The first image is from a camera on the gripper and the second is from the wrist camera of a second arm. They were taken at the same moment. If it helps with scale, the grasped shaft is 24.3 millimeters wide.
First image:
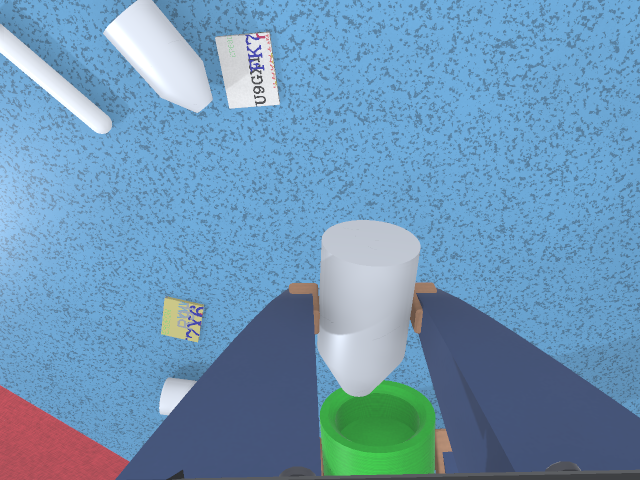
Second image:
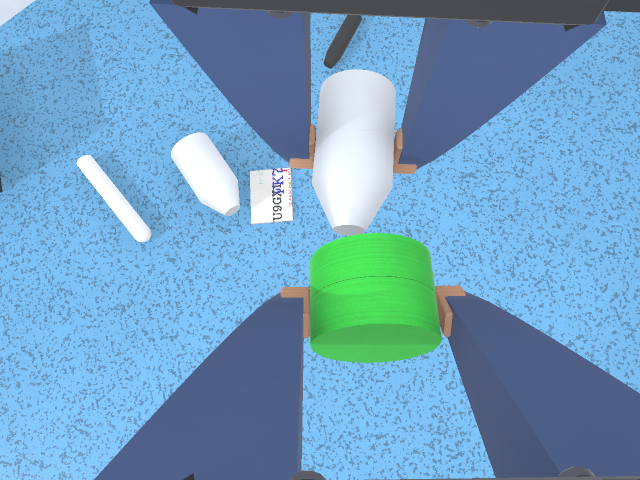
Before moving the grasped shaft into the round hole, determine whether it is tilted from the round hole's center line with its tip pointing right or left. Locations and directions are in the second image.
left

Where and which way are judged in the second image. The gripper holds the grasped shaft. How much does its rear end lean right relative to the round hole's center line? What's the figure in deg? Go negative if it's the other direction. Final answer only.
6

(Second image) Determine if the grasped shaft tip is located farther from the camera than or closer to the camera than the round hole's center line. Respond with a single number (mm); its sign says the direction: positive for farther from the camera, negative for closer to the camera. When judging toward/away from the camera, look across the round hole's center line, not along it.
-1.0

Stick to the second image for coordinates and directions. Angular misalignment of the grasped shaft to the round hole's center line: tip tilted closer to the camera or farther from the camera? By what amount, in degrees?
10° farther

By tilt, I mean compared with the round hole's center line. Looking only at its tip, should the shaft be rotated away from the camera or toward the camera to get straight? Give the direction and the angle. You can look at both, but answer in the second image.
Toward the camera, 10°
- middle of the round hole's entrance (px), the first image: [376, 412]
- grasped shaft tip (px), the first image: [357, 384]
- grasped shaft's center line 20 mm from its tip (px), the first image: [362, 329]
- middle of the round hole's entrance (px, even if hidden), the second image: [369, 262]
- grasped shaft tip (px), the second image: [348, 230]
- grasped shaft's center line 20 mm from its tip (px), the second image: [352, 169]
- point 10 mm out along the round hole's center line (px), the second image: [367, 232]
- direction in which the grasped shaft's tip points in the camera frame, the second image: [-0.08, 0.94, -0.32]
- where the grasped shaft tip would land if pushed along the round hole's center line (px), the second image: [350, 262]
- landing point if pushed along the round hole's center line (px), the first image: [358, 414]
